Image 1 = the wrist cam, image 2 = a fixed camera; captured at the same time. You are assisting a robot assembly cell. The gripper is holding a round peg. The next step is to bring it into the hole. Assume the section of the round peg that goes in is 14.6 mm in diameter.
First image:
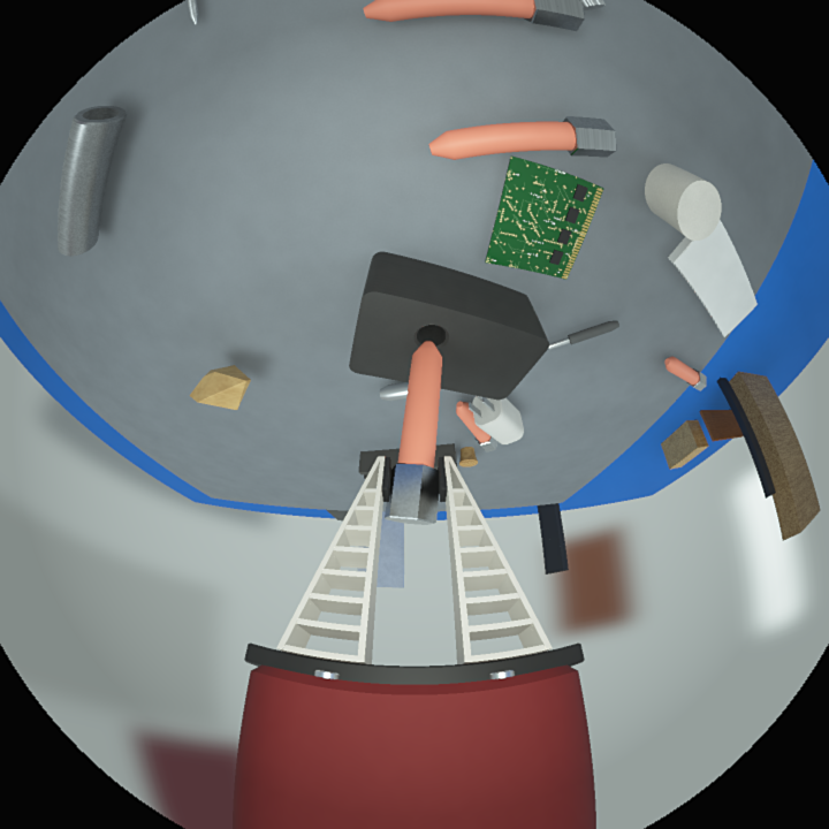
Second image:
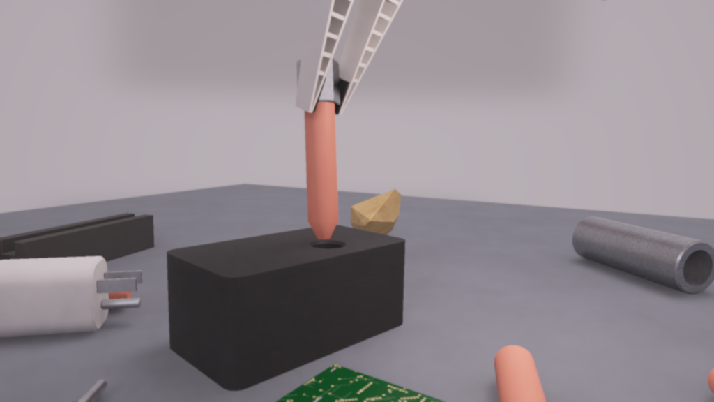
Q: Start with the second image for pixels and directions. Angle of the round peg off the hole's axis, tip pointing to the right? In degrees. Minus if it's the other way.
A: 2

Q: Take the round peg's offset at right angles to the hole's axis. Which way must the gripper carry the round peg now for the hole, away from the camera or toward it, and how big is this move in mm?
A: Toward the camera, 2.8 mm.

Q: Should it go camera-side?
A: Yes.

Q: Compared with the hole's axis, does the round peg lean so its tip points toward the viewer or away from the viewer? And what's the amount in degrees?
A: Toward, 9°

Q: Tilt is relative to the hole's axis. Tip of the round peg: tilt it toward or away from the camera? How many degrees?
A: Away, 9°

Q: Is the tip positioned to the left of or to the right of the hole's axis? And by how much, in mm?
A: Left, 1.9 mm
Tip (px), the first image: x=428, y=344
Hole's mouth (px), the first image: x=431, y=337
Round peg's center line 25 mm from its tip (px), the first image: x=424, y=386
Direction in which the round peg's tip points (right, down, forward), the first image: [0.11, -0.89, 0.45]
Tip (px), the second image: x=323, y=238
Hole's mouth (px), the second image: x=327, y=244
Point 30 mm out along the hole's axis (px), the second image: x=328, y=180
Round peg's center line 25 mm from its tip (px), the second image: x=322, y=186
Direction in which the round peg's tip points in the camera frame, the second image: [0.03, 1.00, -0.02]
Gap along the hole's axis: 1.9 mm
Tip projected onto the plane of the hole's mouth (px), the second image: x=323, y=242
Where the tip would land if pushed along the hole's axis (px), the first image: x=428, y=342

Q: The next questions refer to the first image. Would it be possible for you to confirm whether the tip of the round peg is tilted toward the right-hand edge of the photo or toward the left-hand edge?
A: It is tilted toward the right-hand edge.

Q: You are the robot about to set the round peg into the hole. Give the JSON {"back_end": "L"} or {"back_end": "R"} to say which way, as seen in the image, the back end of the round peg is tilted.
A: {"back_end": "L"}
